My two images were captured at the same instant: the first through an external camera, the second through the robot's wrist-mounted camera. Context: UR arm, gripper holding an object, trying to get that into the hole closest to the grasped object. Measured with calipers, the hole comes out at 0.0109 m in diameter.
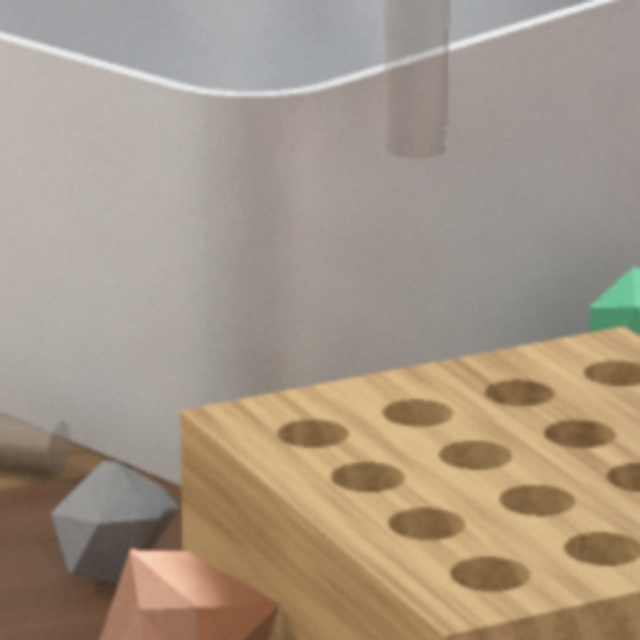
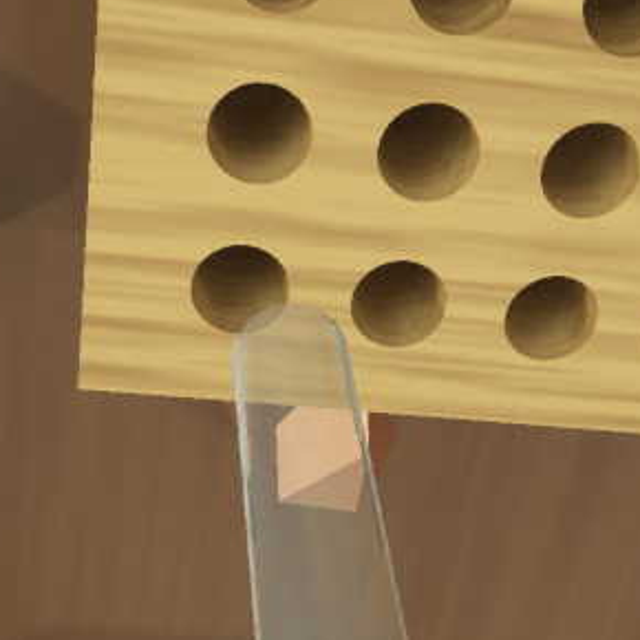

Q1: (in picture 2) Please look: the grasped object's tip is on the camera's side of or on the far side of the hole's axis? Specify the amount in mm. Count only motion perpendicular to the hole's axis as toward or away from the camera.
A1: 0.8 mm to the far side
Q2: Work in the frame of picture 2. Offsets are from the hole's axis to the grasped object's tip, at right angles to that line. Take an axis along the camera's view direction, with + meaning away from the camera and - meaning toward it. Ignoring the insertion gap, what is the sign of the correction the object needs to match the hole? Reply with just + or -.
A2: -
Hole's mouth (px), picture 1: (417, 412)
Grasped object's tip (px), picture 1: (415, 149)
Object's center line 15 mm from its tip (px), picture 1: (416, 52)
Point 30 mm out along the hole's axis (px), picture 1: (419, 227)
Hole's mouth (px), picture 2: (259, 134)
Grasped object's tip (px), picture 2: (289, 350)
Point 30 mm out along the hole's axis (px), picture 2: (279, 270)
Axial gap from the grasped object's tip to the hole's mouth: 42.4 mm
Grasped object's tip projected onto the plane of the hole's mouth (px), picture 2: (259, 141)
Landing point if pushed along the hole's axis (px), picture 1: (413, 414)
